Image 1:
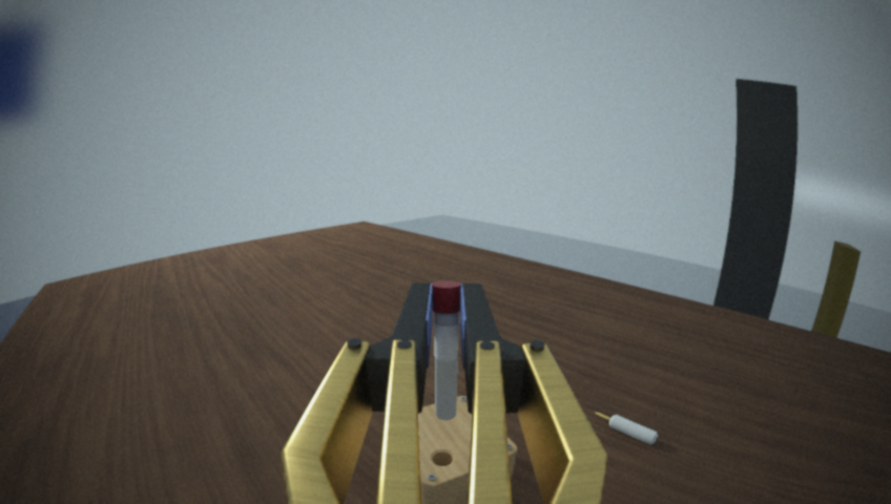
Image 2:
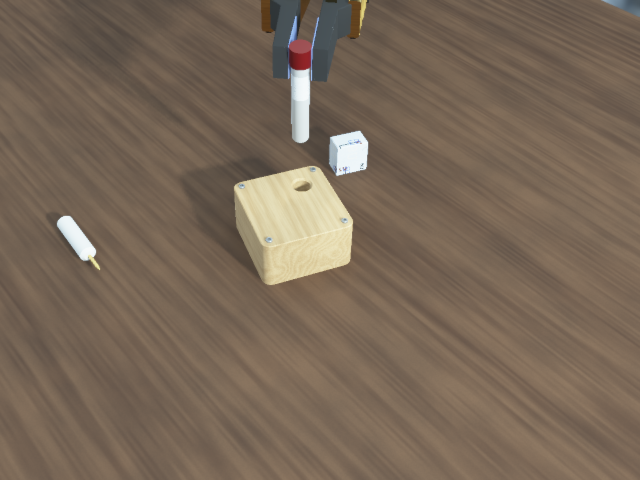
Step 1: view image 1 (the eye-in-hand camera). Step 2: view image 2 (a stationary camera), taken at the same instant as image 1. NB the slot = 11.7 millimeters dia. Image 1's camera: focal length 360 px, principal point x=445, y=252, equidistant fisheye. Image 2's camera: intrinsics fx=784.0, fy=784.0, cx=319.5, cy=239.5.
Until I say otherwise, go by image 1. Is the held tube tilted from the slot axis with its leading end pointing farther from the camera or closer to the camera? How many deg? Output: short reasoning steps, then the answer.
If it were straight, the held tube would be seen about 49° from end-on
It's seen about 55° from end-on
Its tail end leans 55 - 49 = 6° farther from the camera, so its leading end points closer to the camera
Final answer: Closer, 6 degrees

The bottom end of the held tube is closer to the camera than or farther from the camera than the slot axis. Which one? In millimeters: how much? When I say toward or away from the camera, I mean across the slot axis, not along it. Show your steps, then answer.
Image 1: leading end at x=445, y=415, slot at x=442, y=457
Image 2: leading end at x=300, y=137, slot at x=301, y=184
Let g be the gap along the axis, d the offset away from image 1's camera, and s the offset to the right in image 1
s ≈ 1.5 mm
In image 1 it looks 22.4 mm out along the axis: 0.67 g + 0.74 d = 22.4
In image 2 it looks 29.7 mm out along the axis: 0.77 g - 0.64 d + 0.07 s = 29.7
Solving: g = 36.3 mm, d = -2.6 mm
Final answer: Closer, 2.6 mm

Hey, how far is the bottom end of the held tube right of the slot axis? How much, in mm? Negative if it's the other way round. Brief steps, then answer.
Leading end at x=445, y=415, slot at x=442, y=457
Gap along the axis ≈ 36.4 mm
Pushed straight in, it lands at x=445, y=461
Its miss has a component of 2.7 px right
Scale that way ≈ 1.77 px/mm
Offset = 2.7 / 1.77 = 1.5 mm
Final answer: +1.5
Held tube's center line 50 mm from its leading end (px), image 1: x=446, y=325
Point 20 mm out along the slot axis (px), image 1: x=442, y=433
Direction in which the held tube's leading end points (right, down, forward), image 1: [0.00, 0.99, 0.15]
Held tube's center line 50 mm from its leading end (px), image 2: x=300, y=74
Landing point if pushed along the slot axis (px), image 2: x=300, y=182
